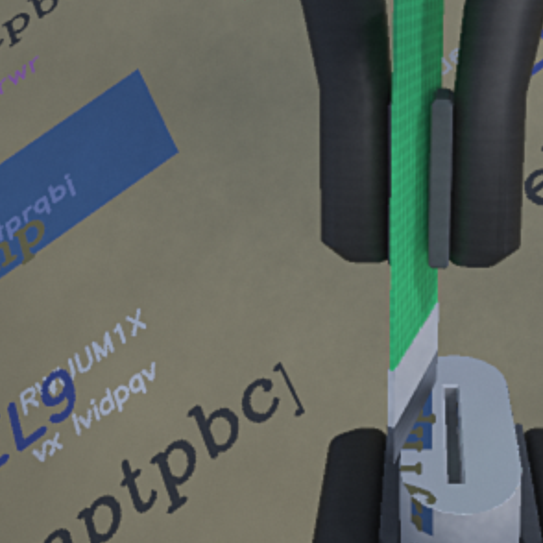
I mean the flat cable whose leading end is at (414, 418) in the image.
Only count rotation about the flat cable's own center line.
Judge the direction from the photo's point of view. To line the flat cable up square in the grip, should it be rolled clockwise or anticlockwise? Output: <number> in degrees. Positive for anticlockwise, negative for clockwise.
+14
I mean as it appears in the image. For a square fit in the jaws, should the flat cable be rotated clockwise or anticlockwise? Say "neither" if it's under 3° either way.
anticlockwise
